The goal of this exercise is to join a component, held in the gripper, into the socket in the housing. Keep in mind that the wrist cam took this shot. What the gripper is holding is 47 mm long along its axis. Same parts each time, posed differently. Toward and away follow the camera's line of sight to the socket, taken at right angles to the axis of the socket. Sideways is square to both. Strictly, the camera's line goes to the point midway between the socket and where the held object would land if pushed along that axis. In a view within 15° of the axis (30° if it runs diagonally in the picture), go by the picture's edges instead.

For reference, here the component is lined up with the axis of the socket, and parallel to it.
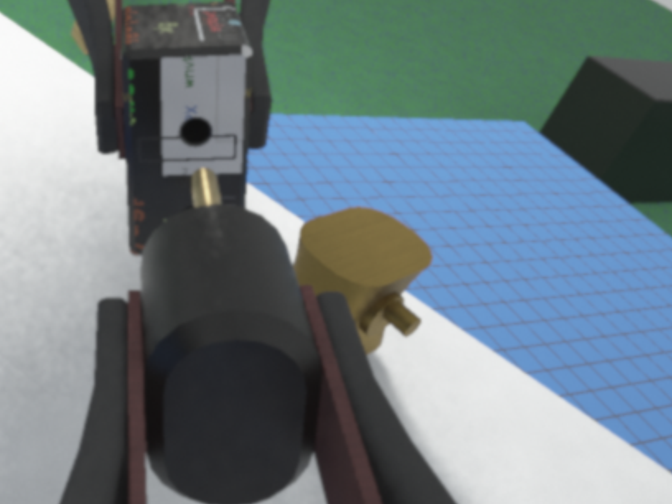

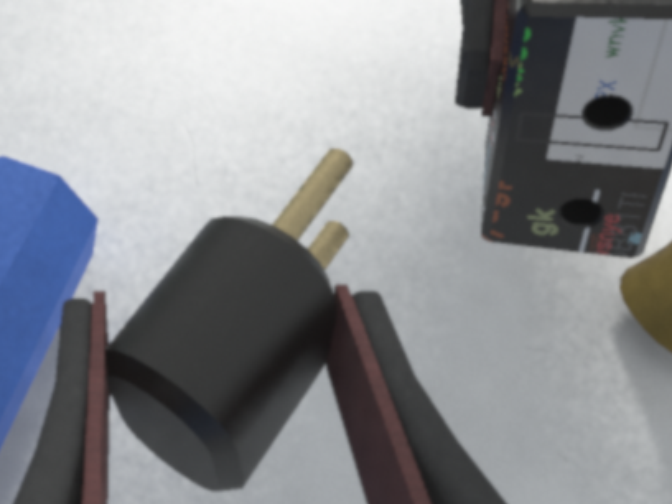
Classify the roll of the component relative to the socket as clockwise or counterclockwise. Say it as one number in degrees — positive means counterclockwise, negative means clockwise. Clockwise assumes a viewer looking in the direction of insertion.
-5
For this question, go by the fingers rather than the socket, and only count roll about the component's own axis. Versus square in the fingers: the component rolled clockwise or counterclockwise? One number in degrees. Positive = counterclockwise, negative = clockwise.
10
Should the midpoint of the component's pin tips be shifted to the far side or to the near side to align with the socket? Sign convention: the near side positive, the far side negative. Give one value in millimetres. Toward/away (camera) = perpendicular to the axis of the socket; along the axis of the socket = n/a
2

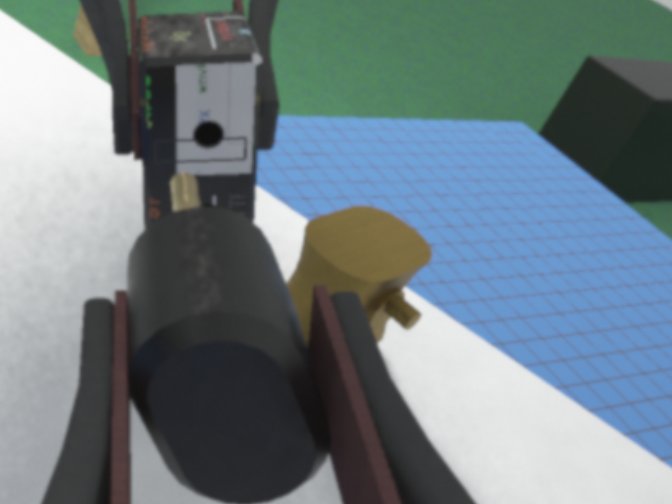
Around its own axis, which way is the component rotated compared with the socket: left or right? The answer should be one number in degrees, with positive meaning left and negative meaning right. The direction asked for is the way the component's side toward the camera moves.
20
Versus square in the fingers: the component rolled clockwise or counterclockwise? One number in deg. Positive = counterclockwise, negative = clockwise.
20
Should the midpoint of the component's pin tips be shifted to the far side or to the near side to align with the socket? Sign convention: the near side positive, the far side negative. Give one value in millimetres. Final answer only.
-5

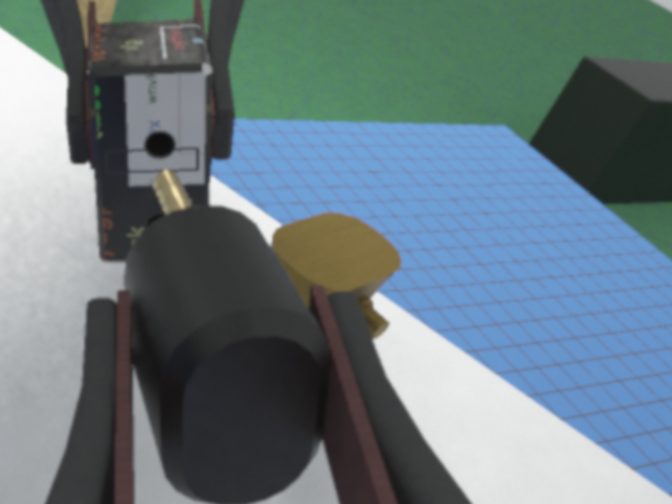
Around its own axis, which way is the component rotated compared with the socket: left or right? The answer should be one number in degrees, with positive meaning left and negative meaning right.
0
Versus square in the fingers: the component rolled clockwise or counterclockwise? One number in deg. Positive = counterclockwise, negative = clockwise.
0
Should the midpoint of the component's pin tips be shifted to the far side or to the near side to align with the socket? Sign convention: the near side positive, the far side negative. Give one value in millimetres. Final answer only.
-5

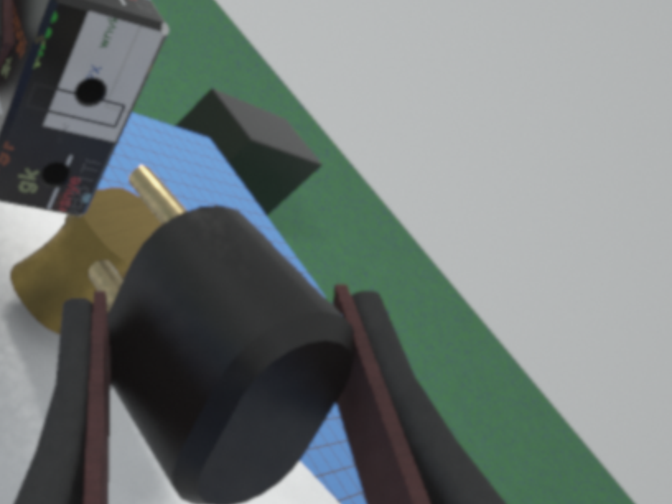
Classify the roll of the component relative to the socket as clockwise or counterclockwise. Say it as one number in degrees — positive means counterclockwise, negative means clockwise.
-1
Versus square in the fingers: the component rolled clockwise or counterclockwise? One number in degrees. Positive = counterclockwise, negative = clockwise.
-26
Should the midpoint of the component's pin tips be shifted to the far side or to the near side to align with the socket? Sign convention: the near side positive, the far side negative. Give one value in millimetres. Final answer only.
4

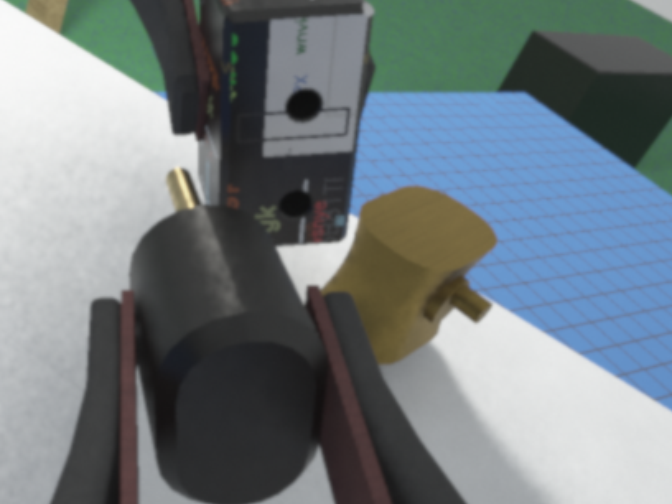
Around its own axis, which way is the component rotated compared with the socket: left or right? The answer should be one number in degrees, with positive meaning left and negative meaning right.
0
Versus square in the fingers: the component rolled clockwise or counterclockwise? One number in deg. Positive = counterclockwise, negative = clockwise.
0
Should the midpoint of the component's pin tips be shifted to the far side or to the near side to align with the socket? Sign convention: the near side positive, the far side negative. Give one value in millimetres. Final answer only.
5

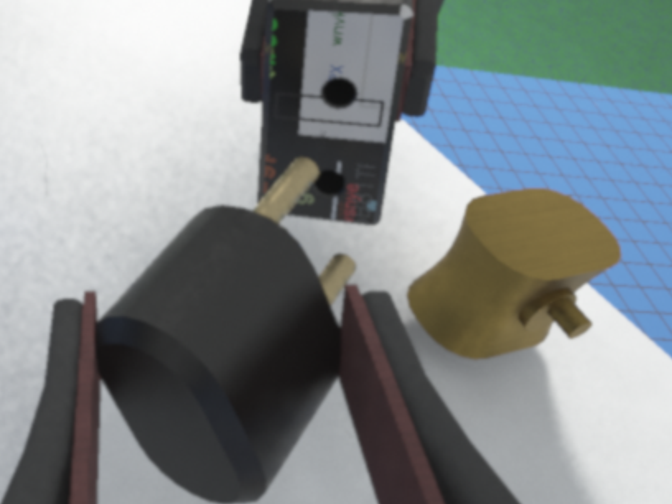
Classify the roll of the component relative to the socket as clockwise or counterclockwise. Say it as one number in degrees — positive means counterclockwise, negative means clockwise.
24
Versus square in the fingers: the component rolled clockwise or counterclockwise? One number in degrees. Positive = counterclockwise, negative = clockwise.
28
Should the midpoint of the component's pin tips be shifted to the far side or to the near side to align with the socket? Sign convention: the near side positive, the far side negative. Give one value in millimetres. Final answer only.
3

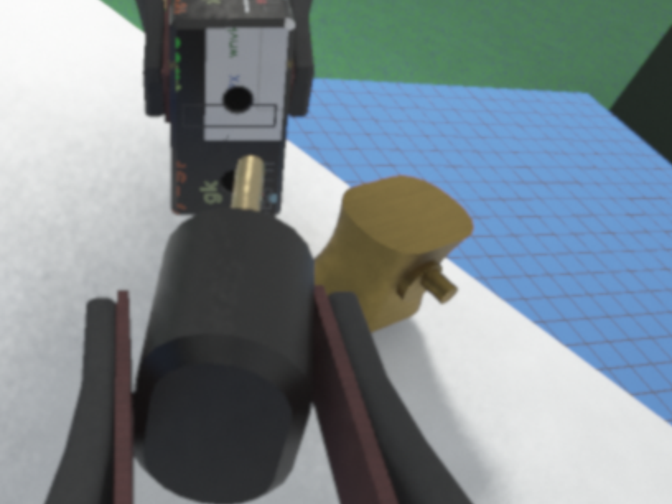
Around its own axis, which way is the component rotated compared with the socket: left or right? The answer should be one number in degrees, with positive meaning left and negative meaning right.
-7
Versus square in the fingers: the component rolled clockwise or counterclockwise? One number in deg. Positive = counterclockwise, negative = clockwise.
-6
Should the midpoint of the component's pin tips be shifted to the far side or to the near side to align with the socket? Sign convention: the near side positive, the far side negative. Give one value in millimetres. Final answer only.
-3
